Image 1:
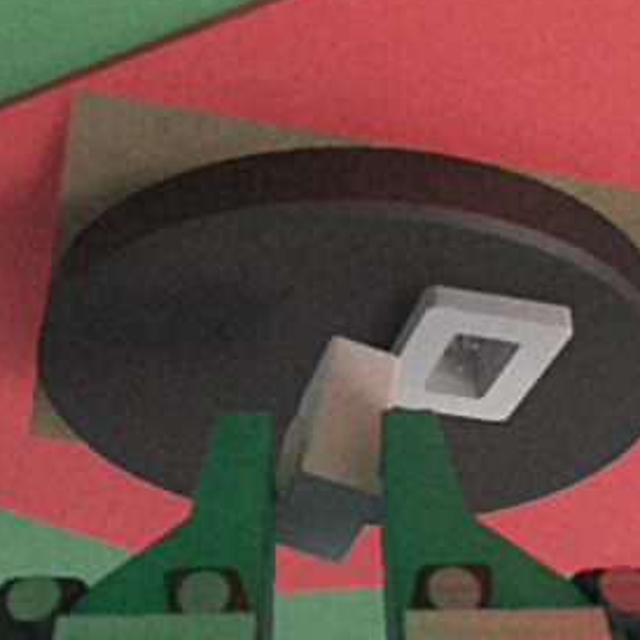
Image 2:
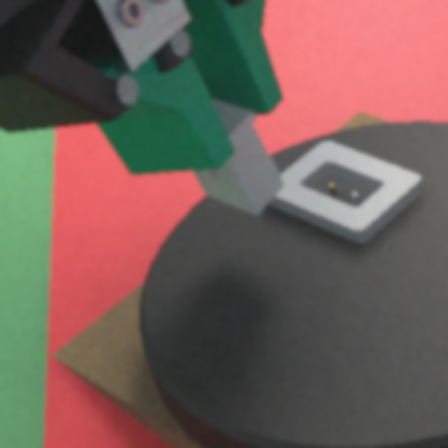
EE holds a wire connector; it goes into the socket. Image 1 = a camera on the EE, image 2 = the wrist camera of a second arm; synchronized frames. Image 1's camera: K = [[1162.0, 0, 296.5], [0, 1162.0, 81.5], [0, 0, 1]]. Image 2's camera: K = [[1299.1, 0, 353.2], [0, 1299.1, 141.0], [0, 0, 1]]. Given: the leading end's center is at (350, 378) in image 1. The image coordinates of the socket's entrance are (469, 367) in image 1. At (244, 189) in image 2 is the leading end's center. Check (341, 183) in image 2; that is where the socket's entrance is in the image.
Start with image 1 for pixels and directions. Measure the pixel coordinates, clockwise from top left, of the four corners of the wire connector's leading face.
(333, 332), (402, 356), (365, 421), (301, 400)
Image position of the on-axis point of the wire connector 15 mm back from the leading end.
(327, 489)
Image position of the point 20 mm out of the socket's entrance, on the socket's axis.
(480, 516)
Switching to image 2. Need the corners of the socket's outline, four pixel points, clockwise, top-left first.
(297, 184), (327, 159), (386, 182), (356, 208)
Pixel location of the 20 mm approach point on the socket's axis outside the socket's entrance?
(324, 98)
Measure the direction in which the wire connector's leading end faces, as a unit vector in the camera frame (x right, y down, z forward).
[0.32, 0.71, 0.62]
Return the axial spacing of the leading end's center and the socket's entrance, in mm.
8.2 mm
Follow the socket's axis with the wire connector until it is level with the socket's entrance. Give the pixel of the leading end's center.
(253, 223)
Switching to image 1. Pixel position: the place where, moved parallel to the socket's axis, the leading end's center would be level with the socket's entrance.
(350, 320)
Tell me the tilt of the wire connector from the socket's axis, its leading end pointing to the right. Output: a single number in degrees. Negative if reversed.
9
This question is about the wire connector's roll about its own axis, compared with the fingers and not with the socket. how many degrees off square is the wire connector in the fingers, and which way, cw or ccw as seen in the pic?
17° cw
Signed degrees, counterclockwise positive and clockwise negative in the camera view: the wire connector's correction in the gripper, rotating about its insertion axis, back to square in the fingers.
17°
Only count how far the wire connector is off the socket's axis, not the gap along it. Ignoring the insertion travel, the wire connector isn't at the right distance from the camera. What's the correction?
Move it farther from the camera.
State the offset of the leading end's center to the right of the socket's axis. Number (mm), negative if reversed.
-15.0
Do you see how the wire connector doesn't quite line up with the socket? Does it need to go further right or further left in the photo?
It needs to go further right.
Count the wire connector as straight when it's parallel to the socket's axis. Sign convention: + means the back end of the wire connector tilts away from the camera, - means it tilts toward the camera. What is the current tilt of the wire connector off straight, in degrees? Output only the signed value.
-7
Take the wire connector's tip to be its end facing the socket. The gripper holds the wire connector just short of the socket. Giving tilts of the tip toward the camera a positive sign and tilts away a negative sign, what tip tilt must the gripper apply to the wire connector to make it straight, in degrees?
+7°
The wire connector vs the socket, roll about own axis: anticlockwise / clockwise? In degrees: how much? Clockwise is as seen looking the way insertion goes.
Clockwise, 1°
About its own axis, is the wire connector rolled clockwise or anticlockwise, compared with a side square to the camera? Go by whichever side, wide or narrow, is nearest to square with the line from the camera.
Clockwise
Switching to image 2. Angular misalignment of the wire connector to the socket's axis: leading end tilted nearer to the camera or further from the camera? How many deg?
Further, 4°
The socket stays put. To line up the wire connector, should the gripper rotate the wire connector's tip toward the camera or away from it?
Rotate the tip 4° toward the camera.
